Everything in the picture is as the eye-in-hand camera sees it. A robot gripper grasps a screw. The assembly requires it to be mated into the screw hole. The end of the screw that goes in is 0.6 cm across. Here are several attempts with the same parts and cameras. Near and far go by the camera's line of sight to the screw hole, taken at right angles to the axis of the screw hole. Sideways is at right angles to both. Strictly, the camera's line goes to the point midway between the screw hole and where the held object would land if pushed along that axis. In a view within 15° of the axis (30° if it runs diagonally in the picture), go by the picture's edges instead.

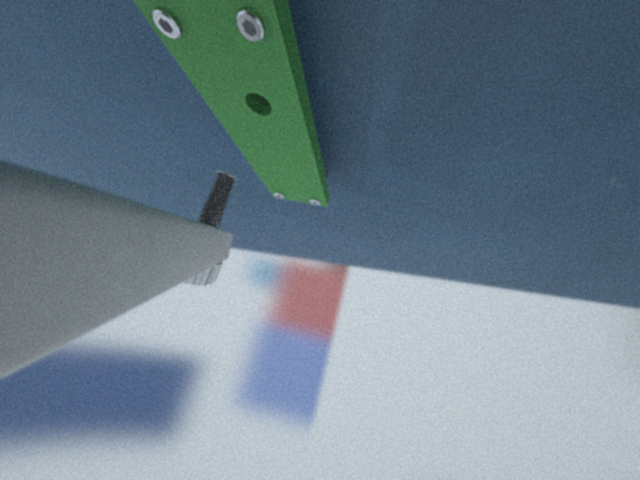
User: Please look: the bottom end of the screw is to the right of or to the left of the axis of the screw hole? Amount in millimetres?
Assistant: 1 mm left

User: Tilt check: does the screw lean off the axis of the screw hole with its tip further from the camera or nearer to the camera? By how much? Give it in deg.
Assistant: 19° nearer

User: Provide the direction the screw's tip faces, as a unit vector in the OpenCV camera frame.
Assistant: [0.39, -0.92, -0.06]

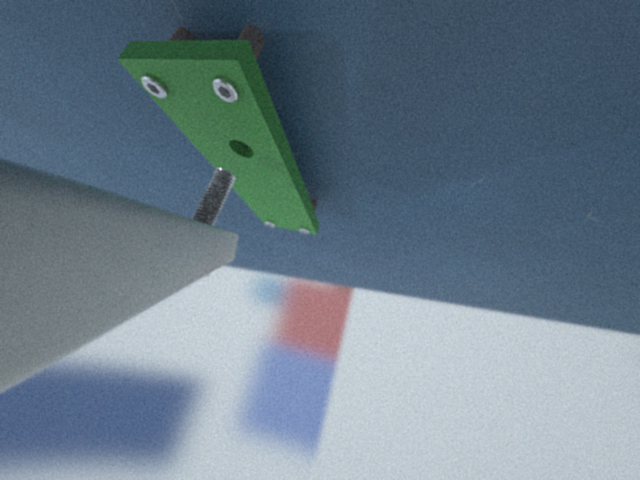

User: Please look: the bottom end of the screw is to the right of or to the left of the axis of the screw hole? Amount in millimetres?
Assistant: 1 mm left

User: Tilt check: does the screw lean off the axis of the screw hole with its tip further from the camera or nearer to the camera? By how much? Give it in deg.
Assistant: 6° nearer

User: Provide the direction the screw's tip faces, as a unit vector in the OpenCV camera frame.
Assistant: [0.32, -0.92, 0.22]

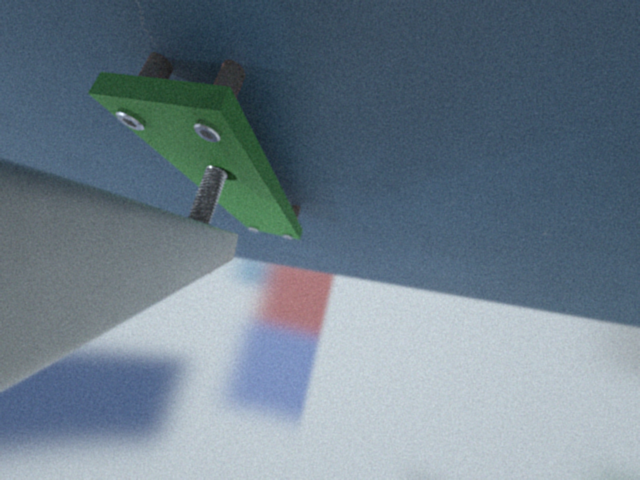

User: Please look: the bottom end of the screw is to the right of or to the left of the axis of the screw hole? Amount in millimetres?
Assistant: 2 mm left

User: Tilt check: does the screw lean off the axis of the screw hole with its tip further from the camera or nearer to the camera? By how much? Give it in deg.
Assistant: 1° further

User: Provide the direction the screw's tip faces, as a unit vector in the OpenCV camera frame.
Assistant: [0.21, -0.95, 0.25]

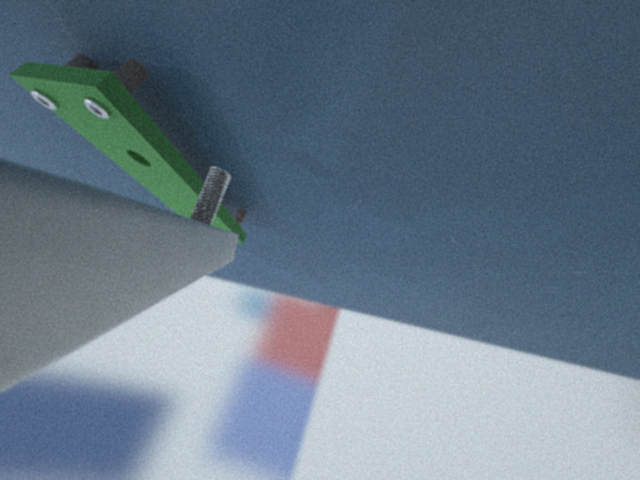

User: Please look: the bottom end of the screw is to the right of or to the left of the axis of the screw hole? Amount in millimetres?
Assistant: 19 mm right

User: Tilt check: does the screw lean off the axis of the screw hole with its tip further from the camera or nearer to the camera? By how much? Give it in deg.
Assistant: 4° nearer

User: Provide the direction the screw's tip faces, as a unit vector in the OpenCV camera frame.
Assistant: [0.26, -0.94, 0.25]

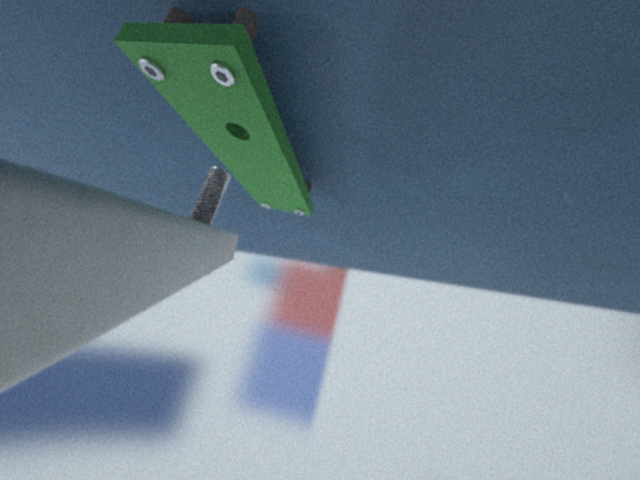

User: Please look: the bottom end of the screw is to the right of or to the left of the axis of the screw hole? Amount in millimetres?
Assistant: 0 mm

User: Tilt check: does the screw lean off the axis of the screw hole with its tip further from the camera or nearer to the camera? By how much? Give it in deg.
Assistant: 0°

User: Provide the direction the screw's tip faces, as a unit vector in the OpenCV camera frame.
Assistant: [0.26, -0.94, 0.25]

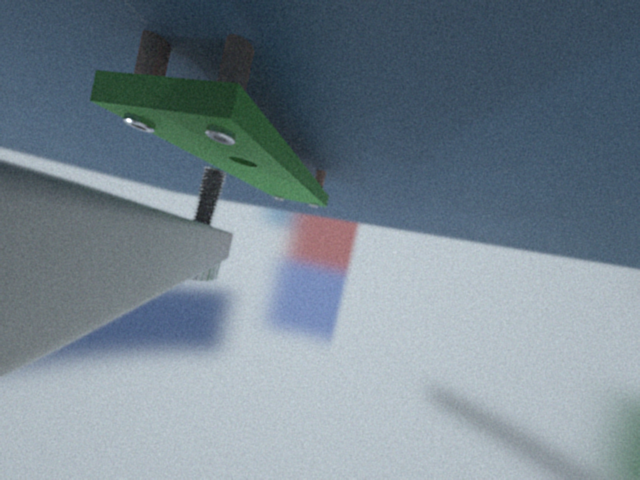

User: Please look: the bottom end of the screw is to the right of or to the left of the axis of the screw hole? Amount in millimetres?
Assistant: 6 mm left

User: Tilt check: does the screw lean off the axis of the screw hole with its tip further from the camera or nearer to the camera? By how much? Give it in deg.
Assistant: 2° further

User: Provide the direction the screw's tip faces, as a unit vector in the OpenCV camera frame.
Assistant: [0.24, -0.97, 0.02]

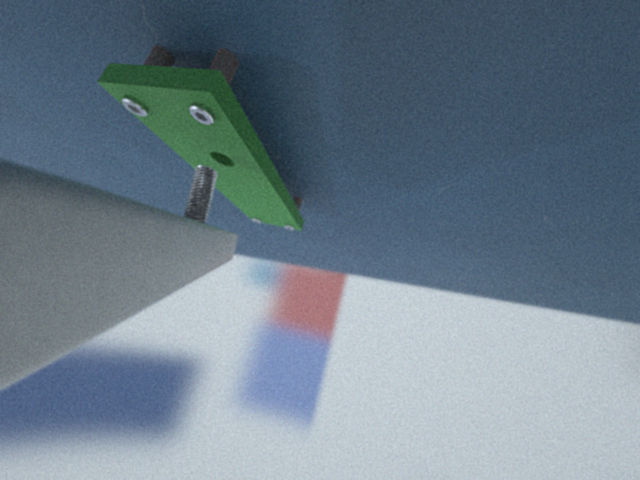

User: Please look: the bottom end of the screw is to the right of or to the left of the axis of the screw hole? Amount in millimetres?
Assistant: 3 mm left

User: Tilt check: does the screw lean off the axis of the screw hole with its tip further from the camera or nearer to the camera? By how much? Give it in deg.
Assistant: 6° further

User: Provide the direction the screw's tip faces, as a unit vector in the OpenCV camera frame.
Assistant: [0.09, -0.96, 0.27]

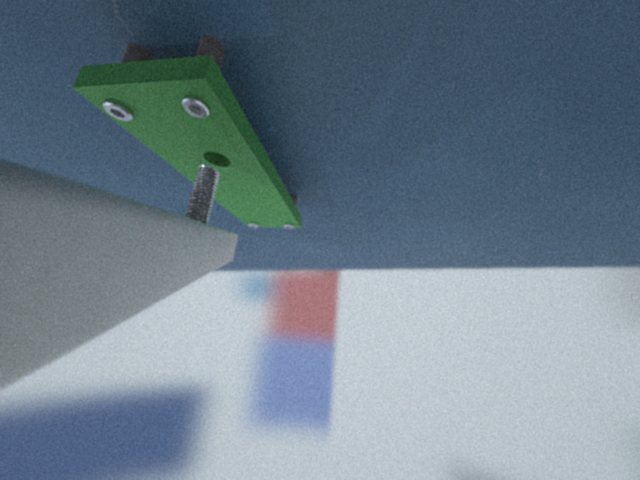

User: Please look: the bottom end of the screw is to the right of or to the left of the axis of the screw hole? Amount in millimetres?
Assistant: 1 mm left

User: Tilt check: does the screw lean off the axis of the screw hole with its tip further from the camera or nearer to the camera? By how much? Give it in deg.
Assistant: 2° nearer

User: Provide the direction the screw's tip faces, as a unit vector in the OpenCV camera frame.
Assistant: [0.12, -0.96, 0.24]
